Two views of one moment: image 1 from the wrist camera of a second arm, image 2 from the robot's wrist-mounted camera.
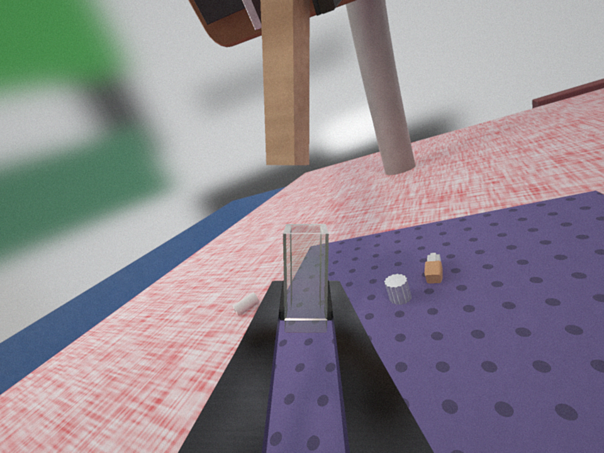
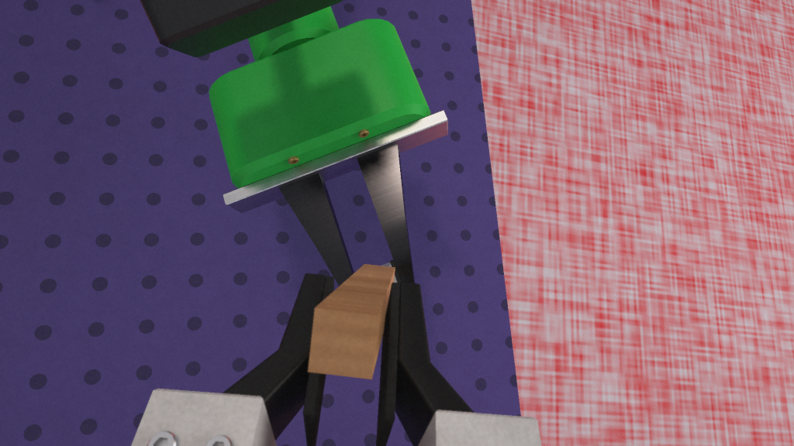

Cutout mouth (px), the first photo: (305, 228)
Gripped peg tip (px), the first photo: (288, 165)
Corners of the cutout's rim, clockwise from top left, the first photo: (291, 225), (320, 225), (321, 232), (289, 232)
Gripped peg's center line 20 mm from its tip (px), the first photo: (287, 98)
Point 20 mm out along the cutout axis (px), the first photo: (305, 173)
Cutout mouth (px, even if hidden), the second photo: (375, 296)
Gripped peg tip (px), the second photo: (378, 280)
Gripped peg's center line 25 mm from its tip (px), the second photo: (371, 292)
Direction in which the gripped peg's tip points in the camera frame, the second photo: [0.03, 0.00, 1.00]
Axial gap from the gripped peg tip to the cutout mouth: 23 mm
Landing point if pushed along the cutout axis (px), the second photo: (382, 273)
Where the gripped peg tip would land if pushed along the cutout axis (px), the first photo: (289, 233)

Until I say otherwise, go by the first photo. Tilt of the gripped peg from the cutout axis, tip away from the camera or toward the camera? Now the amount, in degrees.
0.0 degrees

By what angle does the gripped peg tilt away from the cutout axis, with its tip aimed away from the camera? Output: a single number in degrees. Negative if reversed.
0.0

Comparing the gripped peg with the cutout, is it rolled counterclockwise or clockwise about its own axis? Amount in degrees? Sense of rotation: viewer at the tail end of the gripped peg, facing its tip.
26.7 degrees clockwise

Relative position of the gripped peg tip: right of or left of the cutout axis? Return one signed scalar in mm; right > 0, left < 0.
-6

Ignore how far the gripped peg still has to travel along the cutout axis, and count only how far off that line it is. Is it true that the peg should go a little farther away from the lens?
Yes

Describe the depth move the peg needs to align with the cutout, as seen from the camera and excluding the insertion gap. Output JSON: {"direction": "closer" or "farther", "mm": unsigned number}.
{"direction": "farther", "mm": 7}

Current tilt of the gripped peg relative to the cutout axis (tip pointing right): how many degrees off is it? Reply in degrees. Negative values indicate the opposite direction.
0.0

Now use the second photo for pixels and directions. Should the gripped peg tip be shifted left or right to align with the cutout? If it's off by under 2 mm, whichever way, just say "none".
Left

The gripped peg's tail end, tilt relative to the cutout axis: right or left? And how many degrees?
0.0 degrees

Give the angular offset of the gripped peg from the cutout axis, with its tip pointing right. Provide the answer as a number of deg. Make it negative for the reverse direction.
0.0
